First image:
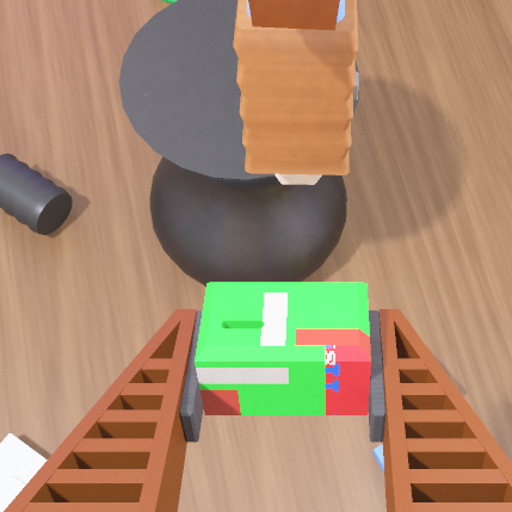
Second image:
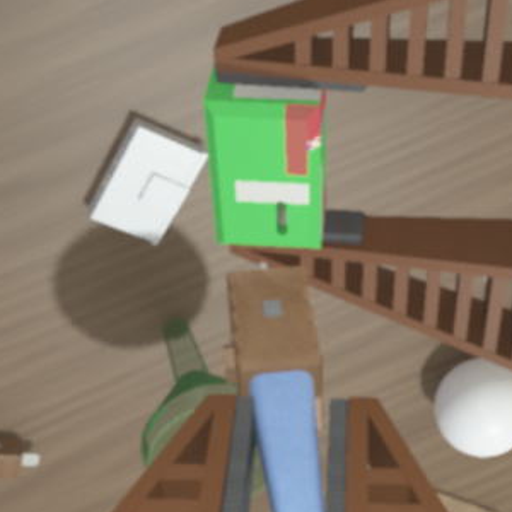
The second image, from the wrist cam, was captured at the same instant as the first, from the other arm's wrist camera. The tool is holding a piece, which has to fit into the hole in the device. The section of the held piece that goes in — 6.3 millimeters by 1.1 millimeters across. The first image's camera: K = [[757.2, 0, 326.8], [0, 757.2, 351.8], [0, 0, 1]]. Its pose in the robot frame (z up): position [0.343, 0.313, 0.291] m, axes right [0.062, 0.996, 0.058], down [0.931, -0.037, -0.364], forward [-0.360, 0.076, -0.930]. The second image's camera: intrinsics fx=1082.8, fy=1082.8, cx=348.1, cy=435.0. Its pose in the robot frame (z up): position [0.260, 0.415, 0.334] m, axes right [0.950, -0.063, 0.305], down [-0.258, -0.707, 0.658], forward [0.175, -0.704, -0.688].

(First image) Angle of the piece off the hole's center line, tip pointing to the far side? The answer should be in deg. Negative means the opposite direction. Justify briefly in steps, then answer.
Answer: If it were straight, the piece would be seen about 55° from end-on
It's seen about 43° from end-on
Its tail end leans 55 - 43 = 12° to the near side, so its tip points to the far side
Final answer: +12

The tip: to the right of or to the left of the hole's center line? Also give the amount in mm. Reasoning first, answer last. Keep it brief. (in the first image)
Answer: Tip at x=298, y=182, hole at x=242, y=324
Gap along the axis ≈ 28.5 mm
Pushed straight in, it lands at x=303, y=326
Its miss has a component of 60.4 px right
Scale that way ≈ 6.03 px/mm
Offset = 60.4 / 6.03 = 10.0 mm
Final answer: 10.0 mm right

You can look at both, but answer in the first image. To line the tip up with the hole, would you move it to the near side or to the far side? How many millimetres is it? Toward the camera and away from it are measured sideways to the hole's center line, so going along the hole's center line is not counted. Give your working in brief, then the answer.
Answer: The first image: tip at x=298, y=182, hole at x=242, y=324
The second image: tip at x=263, y=275, hole at x=281, y=218
Let g be the gap along the axis, d the offset away from the first image's camera, and s the offset to the right in the first image
s ≈ 10.0 mm
In the first image it looks 18.7 mm out along the axis: 0.71 g + 0.71 d - 0.04 s = 18.7
In the second image it looks -1.3 mm across the axis (right is positive): -0.96 d - 0.27 s = -1.3
Solving: g = 28.4 mm, d = -1.5 mm
Final answer: 1.5 mm to the far side

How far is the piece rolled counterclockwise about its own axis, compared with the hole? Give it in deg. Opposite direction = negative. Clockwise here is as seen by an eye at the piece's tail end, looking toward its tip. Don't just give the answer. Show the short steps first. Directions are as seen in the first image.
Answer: Across its tip, its midline runs from x=280, y=181 to x=315, y=182
Matched to the hole, that would run from x=280, y=181 to x=315, y=182
So it's rolled about 0°
Final answer: 0
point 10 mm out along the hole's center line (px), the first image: x=237, y=279
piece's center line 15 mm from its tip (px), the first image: x=297, y=94
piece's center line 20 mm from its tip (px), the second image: x=276, y=362
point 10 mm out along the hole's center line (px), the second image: x=275, y=253
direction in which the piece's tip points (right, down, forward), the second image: [-0.14, -0.71, 0.69]
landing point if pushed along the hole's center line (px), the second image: x=282, y=169
